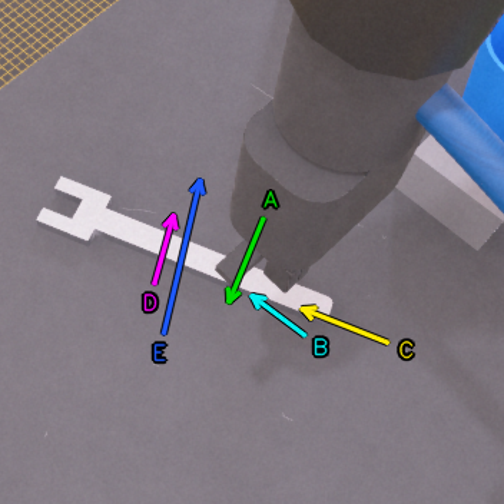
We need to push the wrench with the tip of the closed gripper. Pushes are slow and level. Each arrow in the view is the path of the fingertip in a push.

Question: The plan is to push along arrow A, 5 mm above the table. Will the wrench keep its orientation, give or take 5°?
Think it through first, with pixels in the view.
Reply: The push goes from [263, 218] to [229, 301].
In the view, it goes mostly down.
The center of mass is at [171, 250].
The push's line passes right of the center of mass.
Pushing down, right of the center of mass, turns it clockwise.
Answer: No
